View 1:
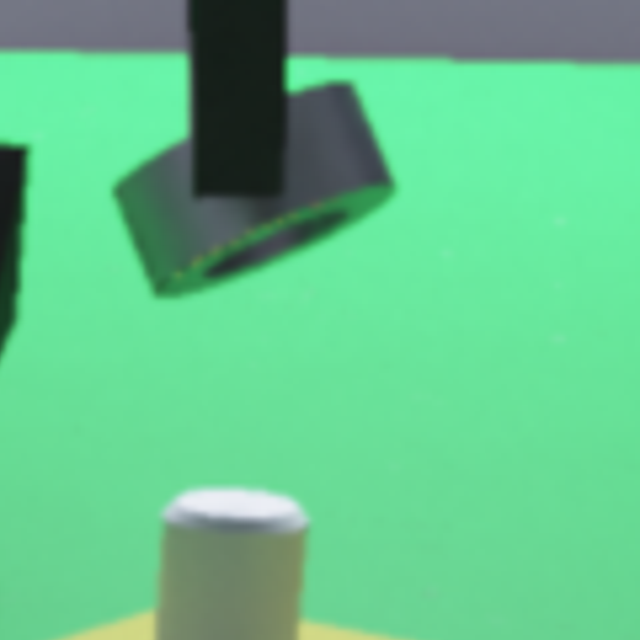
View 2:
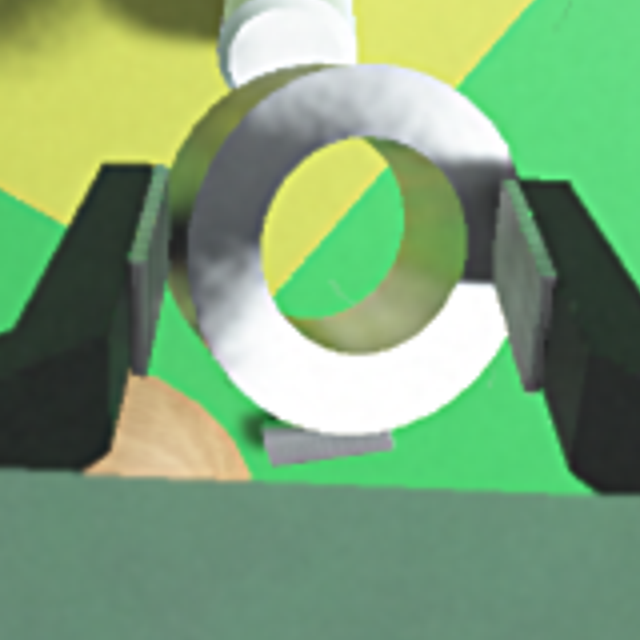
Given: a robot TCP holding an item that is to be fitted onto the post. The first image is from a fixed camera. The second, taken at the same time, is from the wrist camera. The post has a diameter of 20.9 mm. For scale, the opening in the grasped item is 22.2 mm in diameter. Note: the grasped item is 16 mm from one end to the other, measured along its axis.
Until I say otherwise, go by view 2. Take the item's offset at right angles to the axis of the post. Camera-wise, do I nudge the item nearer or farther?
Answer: nearer
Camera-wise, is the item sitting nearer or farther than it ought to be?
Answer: farther
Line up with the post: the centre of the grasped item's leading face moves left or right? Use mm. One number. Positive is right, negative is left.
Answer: -4.3
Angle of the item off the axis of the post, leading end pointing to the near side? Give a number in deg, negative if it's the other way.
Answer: -26
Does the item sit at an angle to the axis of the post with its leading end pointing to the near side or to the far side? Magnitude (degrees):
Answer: far side, 26 deg
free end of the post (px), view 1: x=236, y=503
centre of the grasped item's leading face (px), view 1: x=275, y=244
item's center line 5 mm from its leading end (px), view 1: x=262, y=211
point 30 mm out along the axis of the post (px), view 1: x=253, y=293
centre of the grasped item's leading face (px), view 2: x=315, y=222
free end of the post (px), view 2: x=286, y=61
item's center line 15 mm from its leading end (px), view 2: x=363, y=244
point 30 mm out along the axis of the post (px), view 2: x=280, y=171
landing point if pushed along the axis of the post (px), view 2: x=314, y=79
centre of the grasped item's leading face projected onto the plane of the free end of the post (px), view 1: x=255, y=498
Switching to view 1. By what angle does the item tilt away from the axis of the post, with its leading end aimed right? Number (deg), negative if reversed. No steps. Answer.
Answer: 26
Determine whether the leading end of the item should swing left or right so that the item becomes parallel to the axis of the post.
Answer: left
